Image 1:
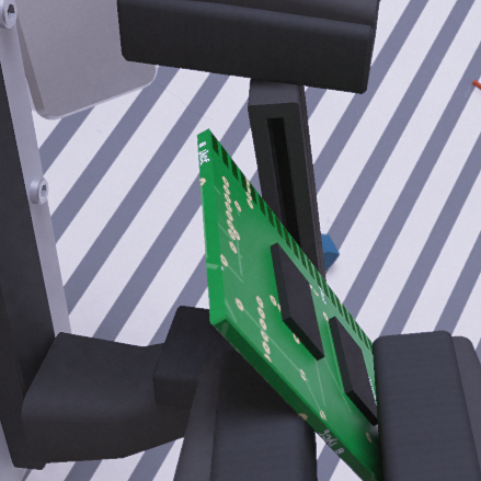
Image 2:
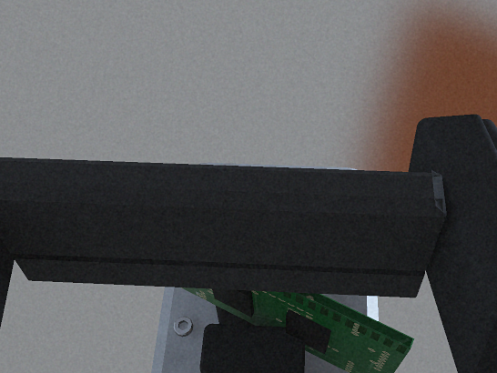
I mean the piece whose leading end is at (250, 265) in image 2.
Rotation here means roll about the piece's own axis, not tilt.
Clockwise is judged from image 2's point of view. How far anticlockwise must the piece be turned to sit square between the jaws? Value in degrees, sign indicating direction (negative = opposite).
23.5
